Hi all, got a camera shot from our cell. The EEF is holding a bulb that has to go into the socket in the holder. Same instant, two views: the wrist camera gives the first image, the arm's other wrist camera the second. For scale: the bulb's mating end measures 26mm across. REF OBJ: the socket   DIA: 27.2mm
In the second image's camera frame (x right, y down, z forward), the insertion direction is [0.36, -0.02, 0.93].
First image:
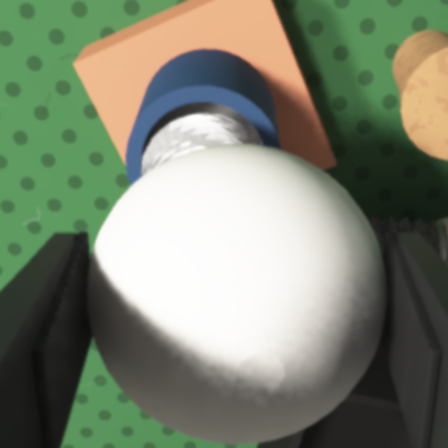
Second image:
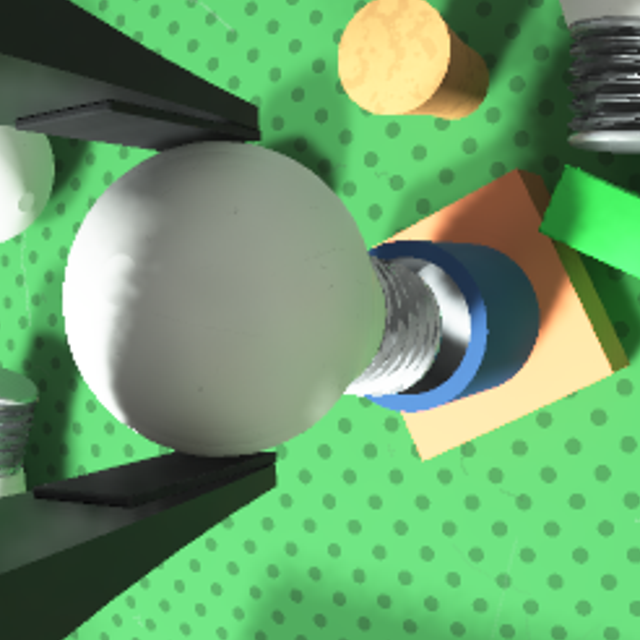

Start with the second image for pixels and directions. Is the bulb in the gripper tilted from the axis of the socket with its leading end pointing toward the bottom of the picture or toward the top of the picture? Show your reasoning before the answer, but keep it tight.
Leading end at (383,329)
50 mm back along its center line: (236,302)
If it were straight, that would be at (238,347)
The difference has a component of 45.7 px toward the top of the picture
At about 6.83 px/mm, that's 45.7 / 6.83 = 6.7 mm
Its rear end leans asin(6.7 / 50) = 8° that way, so its leading end points toward the bottom of the picture
Answer: down

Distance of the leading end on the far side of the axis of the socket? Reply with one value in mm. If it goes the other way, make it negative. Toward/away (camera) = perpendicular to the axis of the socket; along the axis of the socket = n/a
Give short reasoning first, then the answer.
The second image: leading end at (383,329), socket at (405,326)
The first image: leading end at (201,170), socket at (203,163)
Let g be the gap along the axis, d the offset away from the second image's camera, and s the offset downward in the second image
s ≈ 0.0 mm
In the second image it looks 4.3 mm out along the axis: 0.41 g + 0.91 d = 4.3
In the first image it looks 1.6 mm out along the axis: 0.34 g - 0.92 d + 0.19 s = 1.6
Solving: g = 7.9 mm, d = 1.2 mm
Answer: 1.2
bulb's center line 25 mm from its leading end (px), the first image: (215,217)
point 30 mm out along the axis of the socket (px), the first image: (198,218)
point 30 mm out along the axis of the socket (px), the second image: (334,335)
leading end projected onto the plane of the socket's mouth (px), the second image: (400,327)
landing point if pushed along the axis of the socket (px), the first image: (203,158)

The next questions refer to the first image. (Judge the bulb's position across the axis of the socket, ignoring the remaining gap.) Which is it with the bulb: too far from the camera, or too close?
Too close to the camera, 1.1 mm.

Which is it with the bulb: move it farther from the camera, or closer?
Move it farther from the camera, 1.1 mm.
